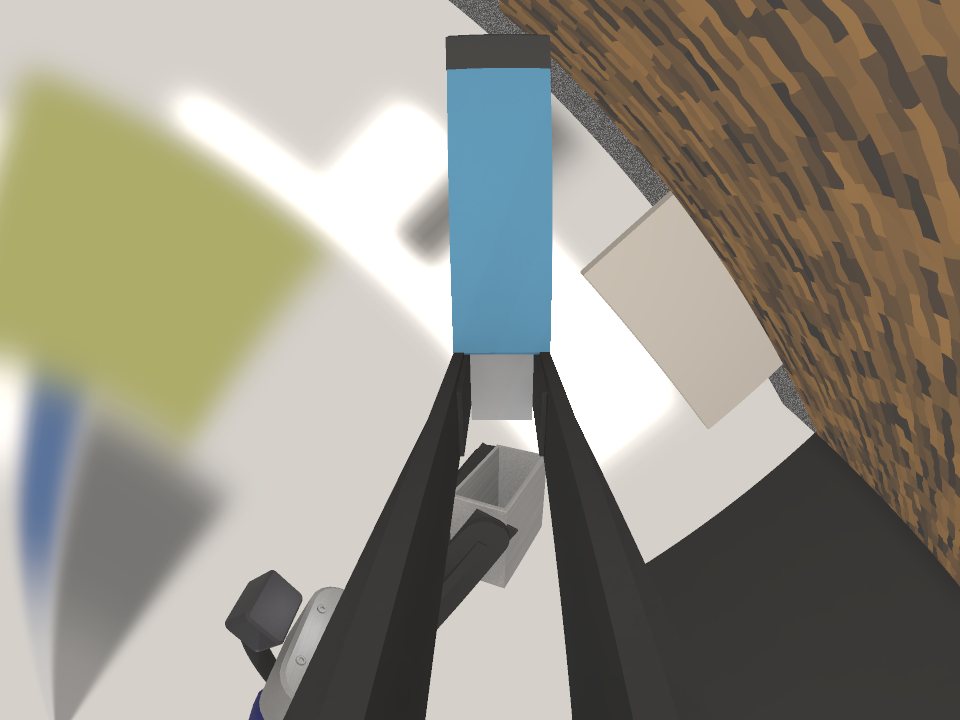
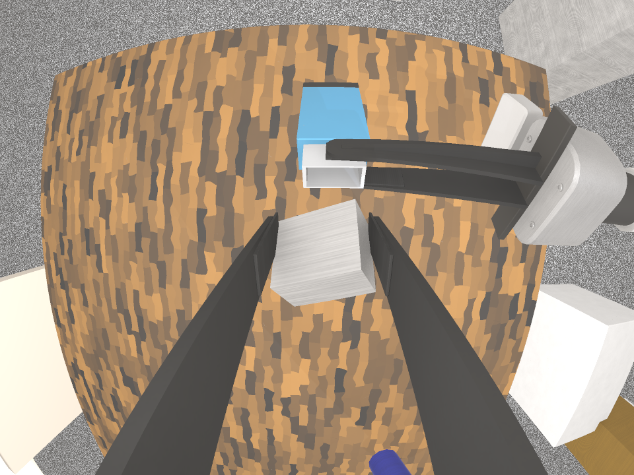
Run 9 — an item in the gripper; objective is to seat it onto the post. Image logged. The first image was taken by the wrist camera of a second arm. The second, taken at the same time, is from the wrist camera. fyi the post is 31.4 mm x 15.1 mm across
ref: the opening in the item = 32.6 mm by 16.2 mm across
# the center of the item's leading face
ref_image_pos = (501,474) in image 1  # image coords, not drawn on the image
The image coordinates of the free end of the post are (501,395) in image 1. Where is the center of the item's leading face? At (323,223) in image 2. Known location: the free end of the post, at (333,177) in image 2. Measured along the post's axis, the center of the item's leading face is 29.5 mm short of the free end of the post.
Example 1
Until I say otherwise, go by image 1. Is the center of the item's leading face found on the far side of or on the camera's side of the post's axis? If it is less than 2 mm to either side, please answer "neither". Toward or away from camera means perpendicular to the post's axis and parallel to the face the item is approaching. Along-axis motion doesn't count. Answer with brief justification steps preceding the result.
Image 1: leading end at (501,474), post at (501,395)
Image 2: leading end at (323,223), post at (333,177)
Let g be the gap along the axis, d the offset away from image 1's camera, and s the offset to the right in image 1
s ≈ -0.1 mm
In image 1 it looks 25.3 mm out along the axis: 0.92 g - 0.39 d = 25.3
In image 2 it looks -5.1 mm across the axis (right is positive): -1.0 d - 0.05 s = -5.1
Solving: g = 29.7 mm, d = 5.1 mm
Answer: far side
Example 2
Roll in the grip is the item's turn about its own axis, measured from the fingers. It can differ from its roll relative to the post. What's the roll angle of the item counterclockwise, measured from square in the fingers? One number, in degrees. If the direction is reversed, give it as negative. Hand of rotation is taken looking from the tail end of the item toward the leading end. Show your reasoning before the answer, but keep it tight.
Across its leading end, its midline runs from (474,467) to (529,480)
Square in the fingers, that would run from (471,473) to (531,474)
So it's rolled about 24° counterclockwise
Answer: 24
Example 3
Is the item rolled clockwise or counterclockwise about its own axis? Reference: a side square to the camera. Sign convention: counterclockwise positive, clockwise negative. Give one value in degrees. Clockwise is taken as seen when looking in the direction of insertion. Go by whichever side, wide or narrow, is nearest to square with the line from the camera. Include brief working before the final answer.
Across its leading end, its midline runs from (474,467) to (529,480)
Square to the camera, that would run from (471,473) to (531,474)
So it's rolled about 23° counterclockwise
Answer: 23
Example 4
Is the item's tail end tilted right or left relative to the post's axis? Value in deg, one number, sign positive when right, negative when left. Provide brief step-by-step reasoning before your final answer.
Leading end at (501,474)
10 mm back along its center line: (500,499)
If it were straight, that would be at (501,499)
The difference has a component of 0.4 px left
At about 3.02 px/mm, that's 0.4 / 3.02 = 0.1 mm
Its tail end leans asin(0.1 / 10) = 1° that way, so its leading end points right
Answer: -1
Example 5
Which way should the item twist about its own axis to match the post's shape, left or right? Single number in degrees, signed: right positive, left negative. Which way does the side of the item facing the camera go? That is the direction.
24
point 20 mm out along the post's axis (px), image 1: (501,456)
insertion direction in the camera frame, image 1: [-0.01, -0.95, -0.31]
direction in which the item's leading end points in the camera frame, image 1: [0.00, -0.95, -0.31]
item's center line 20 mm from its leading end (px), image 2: (323,262)
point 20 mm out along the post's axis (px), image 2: (334,207)
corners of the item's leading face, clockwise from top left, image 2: (277,221), (355,198), (368,225), (297,244)
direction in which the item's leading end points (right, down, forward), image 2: [0.01, -0.81, 0.59]
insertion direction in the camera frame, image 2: [0.01, -0.81, 0.58]
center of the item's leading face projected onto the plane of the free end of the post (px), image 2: (323,177)
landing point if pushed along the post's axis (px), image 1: (501,389)
